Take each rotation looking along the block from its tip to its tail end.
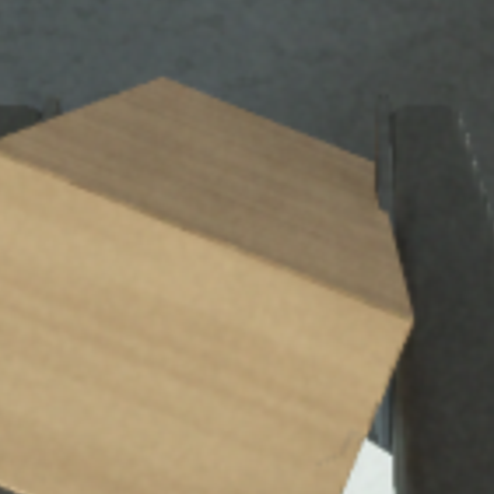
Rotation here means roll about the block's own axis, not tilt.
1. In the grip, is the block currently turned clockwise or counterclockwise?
Counterclockwise

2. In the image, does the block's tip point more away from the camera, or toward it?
Away

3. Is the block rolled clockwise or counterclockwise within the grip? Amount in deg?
22° counterclockwise
